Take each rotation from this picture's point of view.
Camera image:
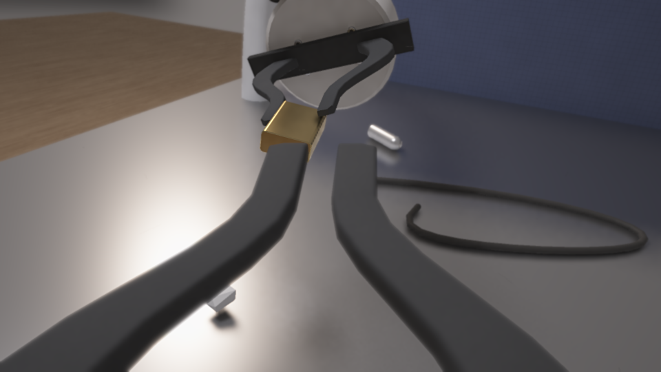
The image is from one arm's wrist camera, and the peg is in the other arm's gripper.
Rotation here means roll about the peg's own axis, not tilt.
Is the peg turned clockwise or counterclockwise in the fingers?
clockwise
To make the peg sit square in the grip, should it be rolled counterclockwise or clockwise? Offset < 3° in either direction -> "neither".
counterclockwise
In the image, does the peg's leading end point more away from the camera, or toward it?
toward
